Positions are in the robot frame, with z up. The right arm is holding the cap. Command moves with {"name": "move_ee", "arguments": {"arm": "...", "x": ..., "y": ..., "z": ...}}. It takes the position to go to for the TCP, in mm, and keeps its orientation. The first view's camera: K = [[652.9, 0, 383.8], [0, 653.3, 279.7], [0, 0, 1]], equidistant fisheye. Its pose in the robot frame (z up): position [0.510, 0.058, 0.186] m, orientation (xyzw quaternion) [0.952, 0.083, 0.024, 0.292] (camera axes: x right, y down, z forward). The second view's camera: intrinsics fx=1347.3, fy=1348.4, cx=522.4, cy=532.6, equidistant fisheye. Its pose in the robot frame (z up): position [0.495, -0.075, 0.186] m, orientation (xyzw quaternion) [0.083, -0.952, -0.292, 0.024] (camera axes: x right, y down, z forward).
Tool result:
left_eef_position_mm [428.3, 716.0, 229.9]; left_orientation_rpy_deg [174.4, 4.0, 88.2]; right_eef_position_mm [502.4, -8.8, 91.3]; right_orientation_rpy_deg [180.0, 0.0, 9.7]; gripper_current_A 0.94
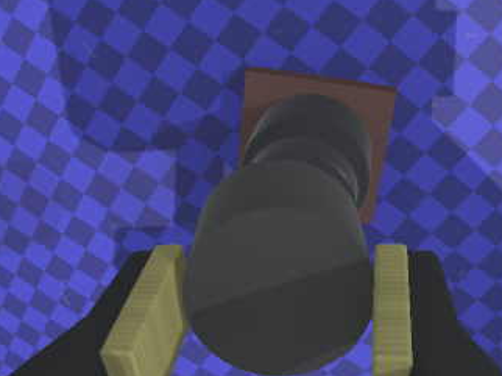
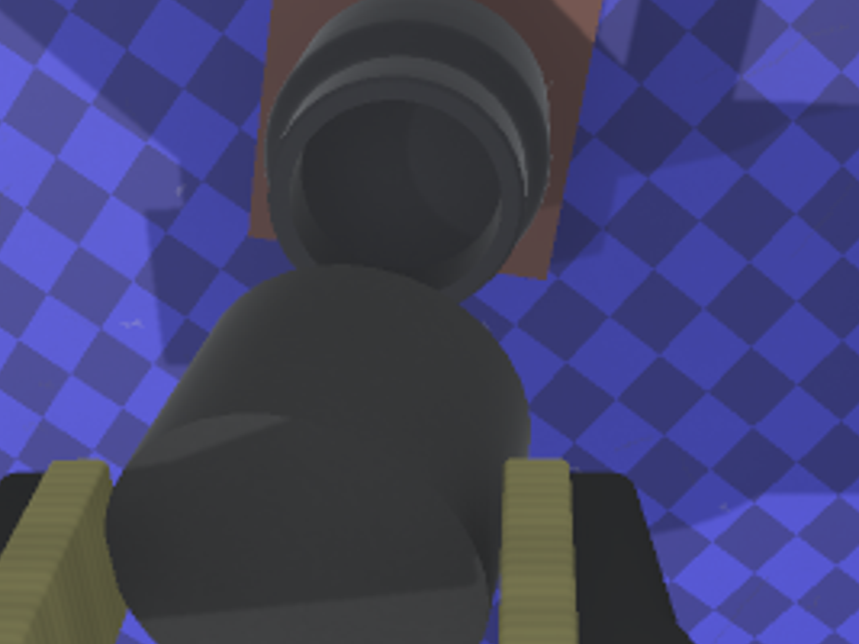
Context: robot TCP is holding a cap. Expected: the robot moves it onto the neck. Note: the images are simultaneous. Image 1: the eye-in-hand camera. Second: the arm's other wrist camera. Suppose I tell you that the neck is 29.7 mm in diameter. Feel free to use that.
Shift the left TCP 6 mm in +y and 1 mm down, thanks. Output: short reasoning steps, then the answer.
Now at [428.3, 716.0, 229.9]
Move by [0.0, 6.0, -1.0]
x: 428.3 + 0.0 = 428.3
y: 716.0 + 6.0 = 722.0
z: 229.9 - 1.0 = 228.9
So: {"name": "move_ee", "arguments": {"arm": "left", "x": 428.3, "y": 722.0, "z": 228.9}}

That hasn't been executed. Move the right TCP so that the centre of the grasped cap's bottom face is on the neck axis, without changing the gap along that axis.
{"name": "move_ee", "arguments": {"arm": "right", "x": 503.2, "y": -18.7, "z": 91.3}}

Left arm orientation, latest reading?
[174.4, 4.0, 88.2]
